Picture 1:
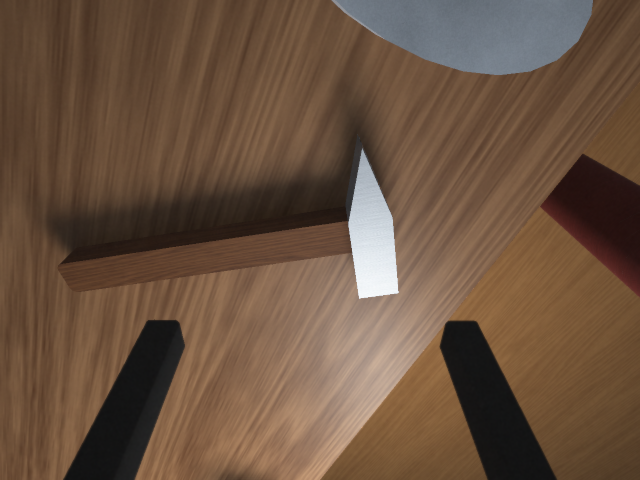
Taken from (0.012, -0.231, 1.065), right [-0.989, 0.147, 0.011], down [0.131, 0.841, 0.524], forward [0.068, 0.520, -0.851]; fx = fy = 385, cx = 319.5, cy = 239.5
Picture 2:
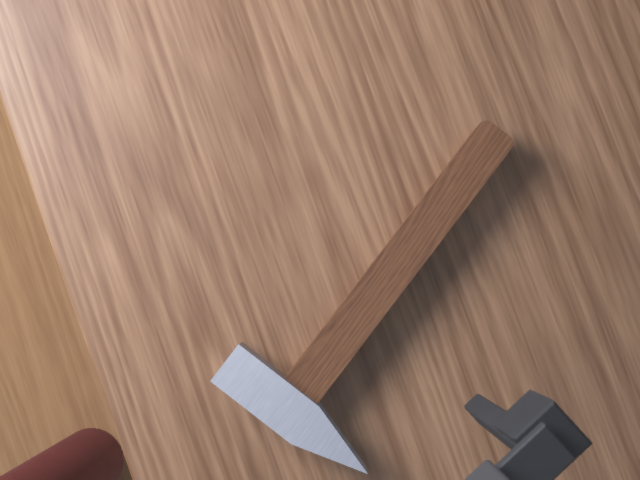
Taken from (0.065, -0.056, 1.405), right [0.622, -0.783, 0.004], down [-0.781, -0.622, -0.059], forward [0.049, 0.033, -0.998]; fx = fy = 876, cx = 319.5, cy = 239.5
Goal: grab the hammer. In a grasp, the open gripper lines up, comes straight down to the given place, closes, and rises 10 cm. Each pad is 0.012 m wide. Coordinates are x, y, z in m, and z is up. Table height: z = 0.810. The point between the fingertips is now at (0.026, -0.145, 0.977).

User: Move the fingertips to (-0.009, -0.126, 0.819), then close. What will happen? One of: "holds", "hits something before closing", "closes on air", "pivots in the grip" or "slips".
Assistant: pivots in the grip

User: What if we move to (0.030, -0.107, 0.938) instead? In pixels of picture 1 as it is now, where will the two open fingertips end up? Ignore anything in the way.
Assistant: (228, 328) and (406, 328)

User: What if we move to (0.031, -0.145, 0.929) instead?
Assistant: (206, 248) and (397, 249)

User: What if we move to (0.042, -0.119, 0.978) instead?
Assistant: (162, 392) and (392, 392)

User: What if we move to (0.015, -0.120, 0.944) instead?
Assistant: (252, 313) and (443, 314)

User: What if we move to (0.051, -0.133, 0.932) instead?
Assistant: (168, 280) and (353, 281)

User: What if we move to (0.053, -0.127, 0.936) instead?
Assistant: (166, 298) and (351, 298)

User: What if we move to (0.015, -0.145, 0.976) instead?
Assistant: (218, 324) and (474, 324)
